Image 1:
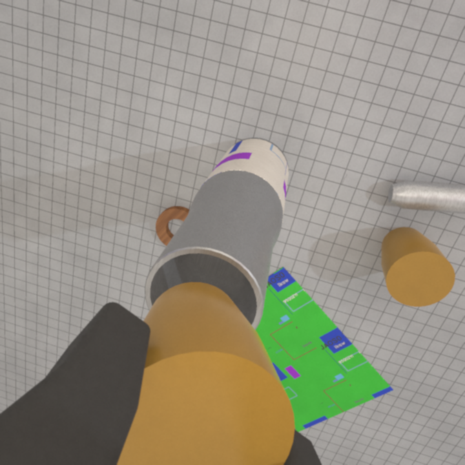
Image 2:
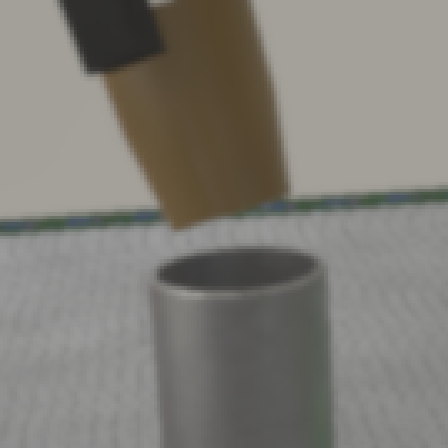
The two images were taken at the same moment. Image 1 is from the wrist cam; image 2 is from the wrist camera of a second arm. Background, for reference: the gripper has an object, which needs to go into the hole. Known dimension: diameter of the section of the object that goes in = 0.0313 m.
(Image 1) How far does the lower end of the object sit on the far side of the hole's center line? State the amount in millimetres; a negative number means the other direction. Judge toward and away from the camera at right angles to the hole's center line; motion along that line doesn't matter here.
-0.2

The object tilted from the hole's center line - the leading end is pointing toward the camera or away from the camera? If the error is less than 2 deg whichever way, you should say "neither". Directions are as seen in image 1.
Away

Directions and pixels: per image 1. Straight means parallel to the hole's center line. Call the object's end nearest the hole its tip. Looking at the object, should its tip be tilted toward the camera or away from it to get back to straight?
toward

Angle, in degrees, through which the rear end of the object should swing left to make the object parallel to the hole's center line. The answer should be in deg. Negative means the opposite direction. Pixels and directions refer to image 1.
12
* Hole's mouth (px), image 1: (202, 301)
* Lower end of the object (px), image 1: (193, 324)
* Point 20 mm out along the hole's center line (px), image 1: (183, 347)
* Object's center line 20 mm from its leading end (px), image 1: (196, 367)
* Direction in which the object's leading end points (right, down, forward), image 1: [-0.11, -0.25, 0.96]
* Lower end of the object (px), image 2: (232, 214)
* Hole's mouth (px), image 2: (237, 268)
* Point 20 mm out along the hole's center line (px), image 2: (230, 169)
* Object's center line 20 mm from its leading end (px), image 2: (201, 116)
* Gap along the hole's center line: 11.0 mm
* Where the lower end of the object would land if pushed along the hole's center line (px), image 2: (236, 268)
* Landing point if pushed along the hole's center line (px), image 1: (202, 301)
